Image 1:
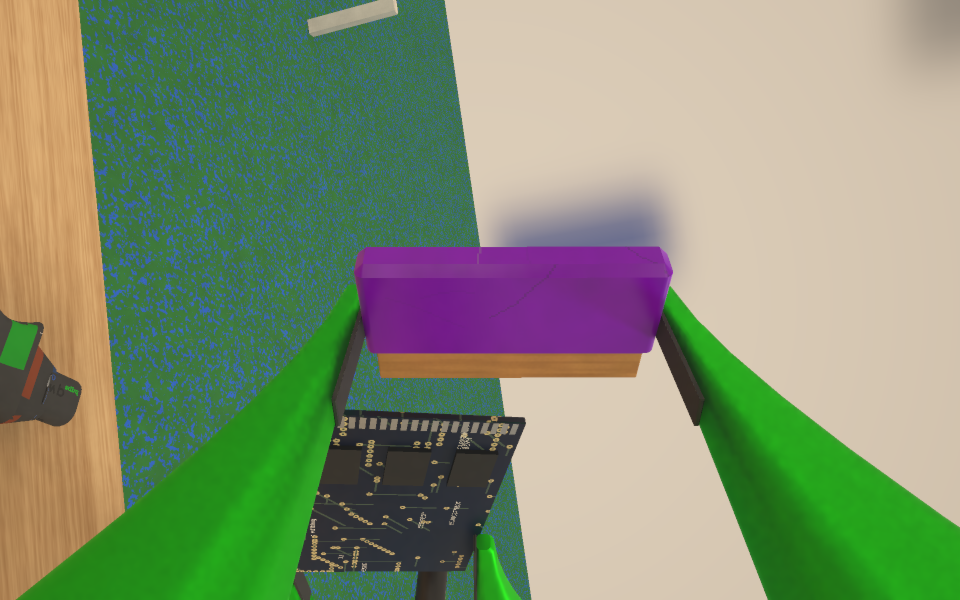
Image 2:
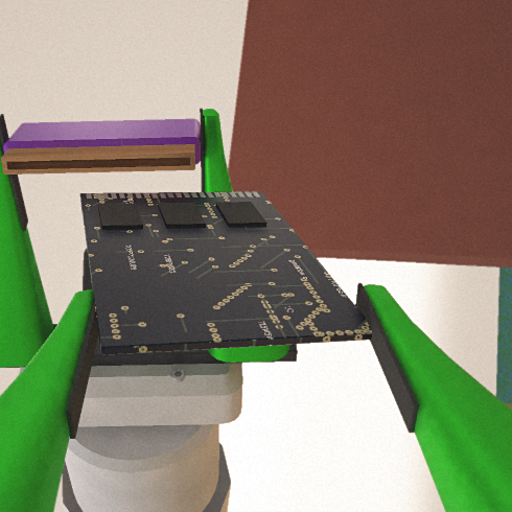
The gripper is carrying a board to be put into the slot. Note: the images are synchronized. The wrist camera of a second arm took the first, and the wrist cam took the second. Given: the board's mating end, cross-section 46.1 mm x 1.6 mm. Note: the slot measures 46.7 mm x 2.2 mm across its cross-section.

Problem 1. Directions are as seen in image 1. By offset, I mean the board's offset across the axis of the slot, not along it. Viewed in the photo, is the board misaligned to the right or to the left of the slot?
Left
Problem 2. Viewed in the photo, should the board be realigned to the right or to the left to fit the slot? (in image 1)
Right
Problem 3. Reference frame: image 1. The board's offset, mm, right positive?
-19.1 mm
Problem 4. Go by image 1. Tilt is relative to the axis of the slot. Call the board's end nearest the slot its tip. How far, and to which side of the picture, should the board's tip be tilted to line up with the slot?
11° to the left
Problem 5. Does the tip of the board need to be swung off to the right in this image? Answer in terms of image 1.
No.
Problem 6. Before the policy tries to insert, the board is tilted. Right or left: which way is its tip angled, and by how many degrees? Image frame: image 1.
Right, 11 degrees
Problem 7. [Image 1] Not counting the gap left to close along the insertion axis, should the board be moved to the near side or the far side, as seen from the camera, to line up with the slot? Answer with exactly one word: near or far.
far
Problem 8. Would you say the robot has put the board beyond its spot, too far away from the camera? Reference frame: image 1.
No
